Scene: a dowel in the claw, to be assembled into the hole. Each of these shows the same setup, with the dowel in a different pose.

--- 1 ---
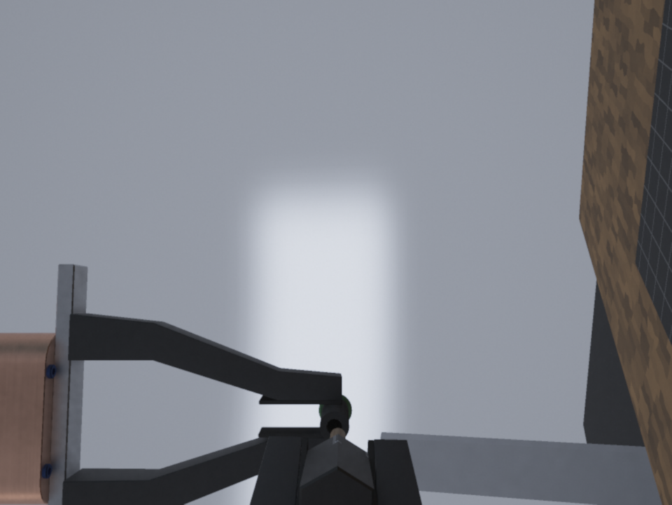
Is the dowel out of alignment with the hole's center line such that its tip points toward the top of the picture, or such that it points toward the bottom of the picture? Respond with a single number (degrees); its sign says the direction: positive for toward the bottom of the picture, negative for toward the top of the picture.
0
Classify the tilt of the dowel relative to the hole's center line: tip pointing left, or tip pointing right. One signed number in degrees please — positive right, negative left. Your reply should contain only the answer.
0
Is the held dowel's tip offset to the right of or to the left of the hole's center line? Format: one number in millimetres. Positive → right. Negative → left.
1
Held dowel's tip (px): (338, 436)
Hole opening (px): (334, 426)
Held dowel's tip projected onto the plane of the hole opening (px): (338, 426)
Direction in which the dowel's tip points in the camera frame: [0.01, 0.09, 1.00]

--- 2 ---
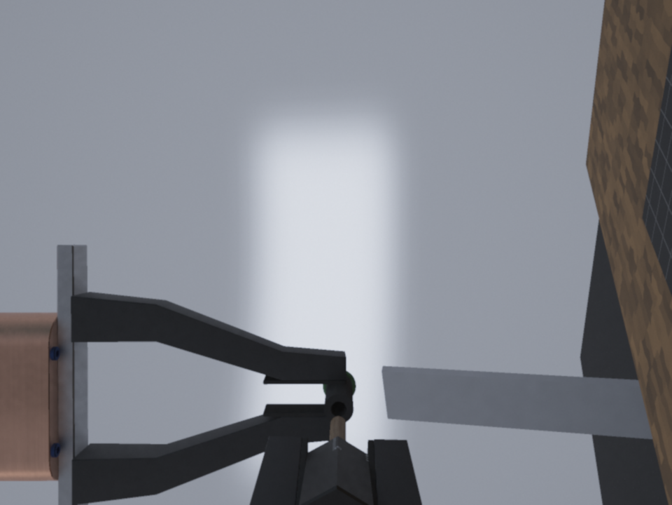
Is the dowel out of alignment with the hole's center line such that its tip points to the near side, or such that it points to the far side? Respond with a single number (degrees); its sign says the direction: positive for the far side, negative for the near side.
0
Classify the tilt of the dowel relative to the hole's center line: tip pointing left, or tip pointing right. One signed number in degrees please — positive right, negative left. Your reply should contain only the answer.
0
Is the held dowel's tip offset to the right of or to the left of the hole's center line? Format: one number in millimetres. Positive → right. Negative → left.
0
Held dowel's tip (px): (338, 423)
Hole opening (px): (338, 409)
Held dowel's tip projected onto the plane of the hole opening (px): (338, 409)
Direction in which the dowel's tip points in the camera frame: [0.01, -0.02, 1.00]

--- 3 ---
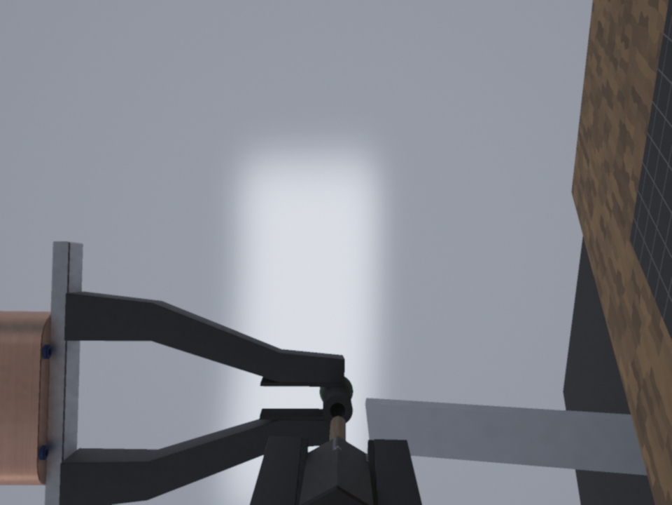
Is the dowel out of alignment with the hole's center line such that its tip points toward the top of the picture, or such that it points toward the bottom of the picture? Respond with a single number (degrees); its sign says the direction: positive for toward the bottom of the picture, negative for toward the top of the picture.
-3
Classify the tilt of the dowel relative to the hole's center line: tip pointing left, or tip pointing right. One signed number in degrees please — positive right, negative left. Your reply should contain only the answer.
1
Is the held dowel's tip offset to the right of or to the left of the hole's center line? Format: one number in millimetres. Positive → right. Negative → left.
0
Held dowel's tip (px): (338, 423)
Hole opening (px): (337, 410)
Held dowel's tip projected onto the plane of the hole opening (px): (337, 414)
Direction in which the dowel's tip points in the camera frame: [0.01, -0.02, 1.00]

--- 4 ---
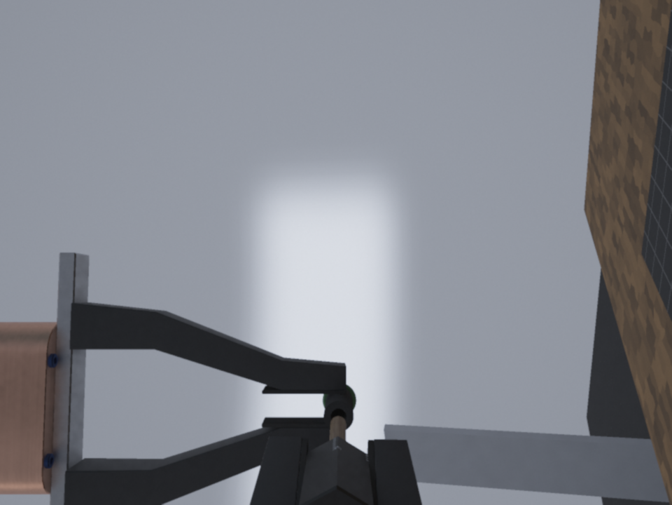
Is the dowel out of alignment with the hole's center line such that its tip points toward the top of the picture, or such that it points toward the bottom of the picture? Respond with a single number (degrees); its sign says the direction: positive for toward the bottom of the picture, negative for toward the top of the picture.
-5
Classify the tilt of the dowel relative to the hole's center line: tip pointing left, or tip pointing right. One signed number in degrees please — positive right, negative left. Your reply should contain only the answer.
0
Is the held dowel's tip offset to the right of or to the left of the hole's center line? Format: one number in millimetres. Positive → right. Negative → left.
0
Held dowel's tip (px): (338, 423)
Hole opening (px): (338, 416)
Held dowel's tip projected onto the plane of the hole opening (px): (338, 415)
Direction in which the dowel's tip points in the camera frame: [0.01, -0.02, 1.00]

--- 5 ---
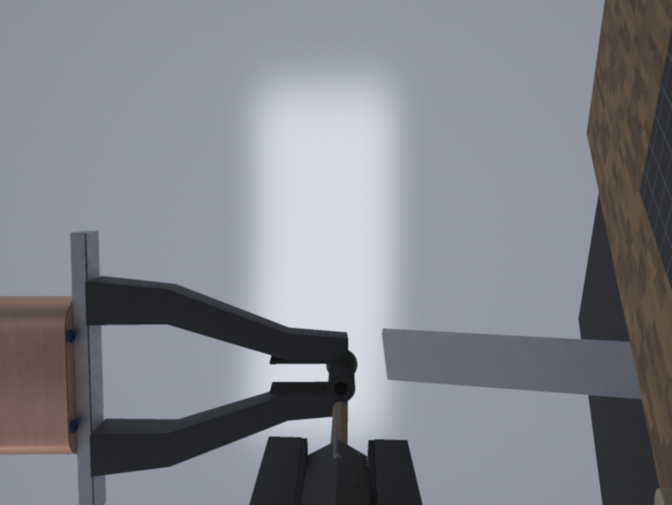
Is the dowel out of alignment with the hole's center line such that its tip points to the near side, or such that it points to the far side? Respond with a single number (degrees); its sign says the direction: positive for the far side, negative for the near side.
-4
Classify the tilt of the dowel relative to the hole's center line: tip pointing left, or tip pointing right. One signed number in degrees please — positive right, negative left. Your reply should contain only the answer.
1
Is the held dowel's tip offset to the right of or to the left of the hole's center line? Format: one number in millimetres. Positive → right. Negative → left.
0
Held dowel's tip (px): (340, 409)
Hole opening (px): (341, 388)
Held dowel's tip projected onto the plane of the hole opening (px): (340, 382)
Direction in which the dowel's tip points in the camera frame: [0.03, -0.15, 0.99]

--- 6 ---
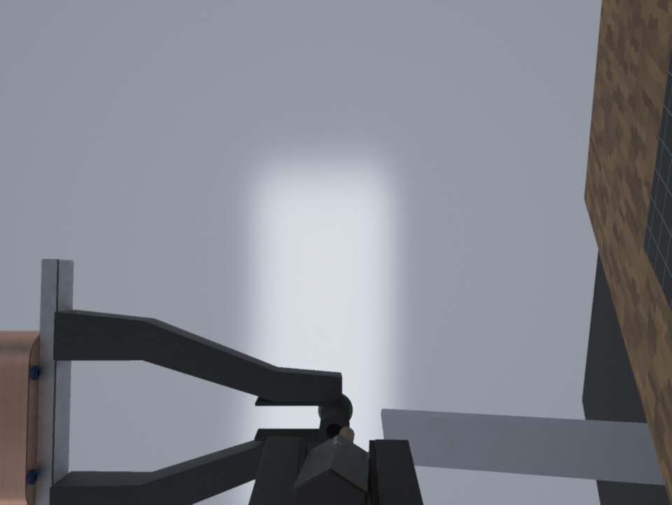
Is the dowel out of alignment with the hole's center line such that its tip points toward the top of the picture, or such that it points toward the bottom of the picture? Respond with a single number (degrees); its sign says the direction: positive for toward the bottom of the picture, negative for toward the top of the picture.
1
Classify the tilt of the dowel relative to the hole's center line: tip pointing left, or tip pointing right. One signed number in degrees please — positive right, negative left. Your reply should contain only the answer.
3
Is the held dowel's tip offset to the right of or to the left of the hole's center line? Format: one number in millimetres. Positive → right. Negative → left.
4
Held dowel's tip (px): (347, 434)
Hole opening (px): (334, 431)
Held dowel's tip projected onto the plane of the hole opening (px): (346, 430)
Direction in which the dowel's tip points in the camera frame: [0.07, 0.07, 0.99]

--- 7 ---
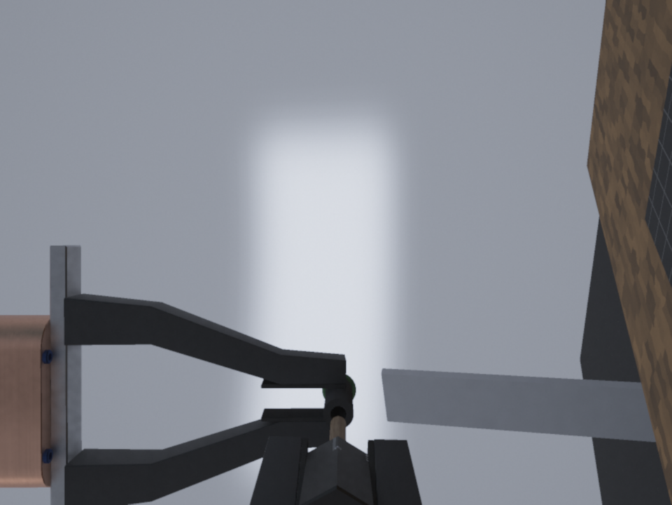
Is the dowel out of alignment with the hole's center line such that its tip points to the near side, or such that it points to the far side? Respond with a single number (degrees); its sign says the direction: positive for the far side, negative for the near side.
0
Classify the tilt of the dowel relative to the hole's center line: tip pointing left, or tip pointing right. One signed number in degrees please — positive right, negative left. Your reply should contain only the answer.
0
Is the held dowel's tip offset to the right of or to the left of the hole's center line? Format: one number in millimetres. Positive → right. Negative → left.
0
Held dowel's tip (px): (338, 423)
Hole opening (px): (338, 414)
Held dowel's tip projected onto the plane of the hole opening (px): (338, 414)
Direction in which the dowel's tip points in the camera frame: [0.01, -0.02, 1.00]

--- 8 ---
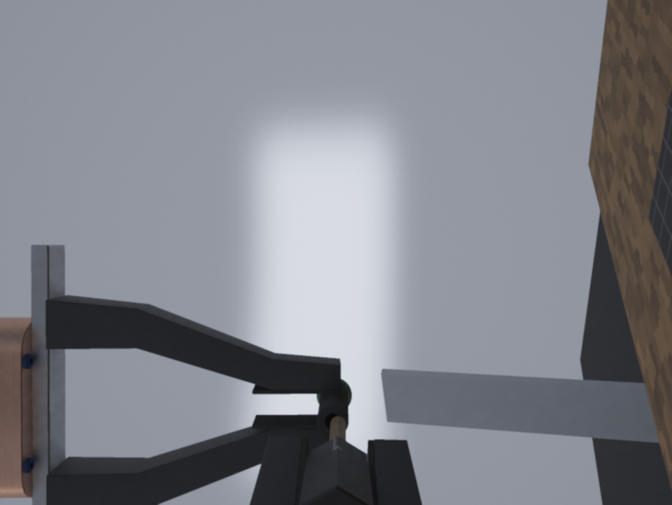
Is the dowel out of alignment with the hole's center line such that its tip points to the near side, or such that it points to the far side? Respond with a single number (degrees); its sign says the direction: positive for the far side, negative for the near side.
0
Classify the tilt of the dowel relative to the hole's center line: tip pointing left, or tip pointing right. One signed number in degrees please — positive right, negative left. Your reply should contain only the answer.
0
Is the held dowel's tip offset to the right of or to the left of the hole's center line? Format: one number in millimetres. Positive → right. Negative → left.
2
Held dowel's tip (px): (338, 423)
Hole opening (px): (332, 421)
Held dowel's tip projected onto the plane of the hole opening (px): (338, 422)
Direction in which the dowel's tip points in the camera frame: [0.01, -0.02, 1.00]
